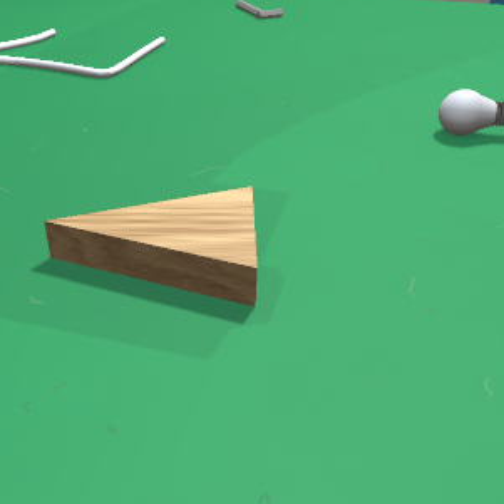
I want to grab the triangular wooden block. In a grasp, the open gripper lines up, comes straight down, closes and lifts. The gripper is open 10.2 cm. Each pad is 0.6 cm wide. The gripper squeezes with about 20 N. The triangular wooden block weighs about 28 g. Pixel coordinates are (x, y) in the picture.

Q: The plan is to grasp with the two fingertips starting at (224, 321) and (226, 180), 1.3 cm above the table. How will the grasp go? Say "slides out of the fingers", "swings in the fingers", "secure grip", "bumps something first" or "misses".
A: secure grip
